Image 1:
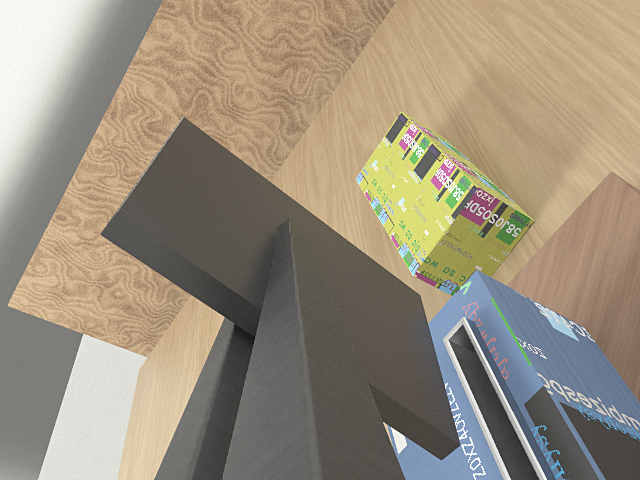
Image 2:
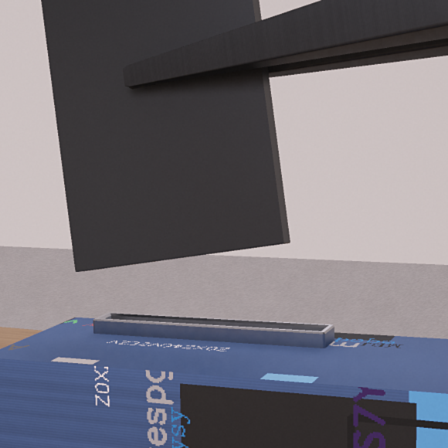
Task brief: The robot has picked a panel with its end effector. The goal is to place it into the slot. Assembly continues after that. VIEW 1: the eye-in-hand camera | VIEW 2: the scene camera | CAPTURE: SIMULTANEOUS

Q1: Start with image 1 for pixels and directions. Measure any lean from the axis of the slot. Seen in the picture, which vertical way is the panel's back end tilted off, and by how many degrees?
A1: Up, 10°

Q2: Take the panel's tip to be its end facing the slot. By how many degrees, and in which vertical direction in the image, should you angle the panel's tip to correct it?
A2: 10° up

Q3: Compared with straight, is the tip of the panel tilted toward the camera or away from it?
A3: The tip is tilted 4° toward the camera.

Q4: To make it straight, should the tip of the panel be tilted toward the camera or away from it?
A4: The tip should be tilted 4° away from the camera.

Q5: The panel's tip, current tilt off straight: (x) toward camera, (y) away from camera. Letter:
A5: x

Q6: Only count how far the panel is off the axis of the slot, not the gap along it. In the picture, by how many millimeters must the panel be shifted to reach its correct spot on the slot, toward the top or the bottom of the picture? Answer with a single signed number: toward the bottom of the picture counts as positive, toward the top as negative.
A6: +4.1 mm

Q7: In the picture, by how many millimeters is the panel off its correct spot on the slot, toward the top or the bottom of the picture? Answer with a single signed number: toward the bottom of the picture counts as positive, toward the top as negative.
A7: -4.1 mm

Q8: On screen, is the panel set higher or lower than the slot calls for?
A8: higher

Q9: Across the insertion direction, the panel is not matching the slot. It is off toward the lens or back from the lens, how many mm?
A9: Back from the lens, 7.0 mm.

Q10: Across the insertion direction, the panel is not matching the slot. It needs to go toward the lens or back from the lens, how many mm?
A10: Toward the lens, 7.0 mm.

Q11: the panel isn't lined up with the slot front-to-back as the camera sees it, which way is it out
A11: back, away from the camera
